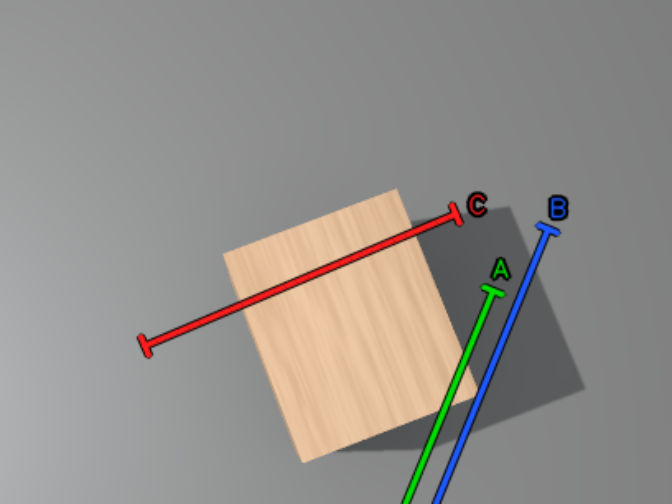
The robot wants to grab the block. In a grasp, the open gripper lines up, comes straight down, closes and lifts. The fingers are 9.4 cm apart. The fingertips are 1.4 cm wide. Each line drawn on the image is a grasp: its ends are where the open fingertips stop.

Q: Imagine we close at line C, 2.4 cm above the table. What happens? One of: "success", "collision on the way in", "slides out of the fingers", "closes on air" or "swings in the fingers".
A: success
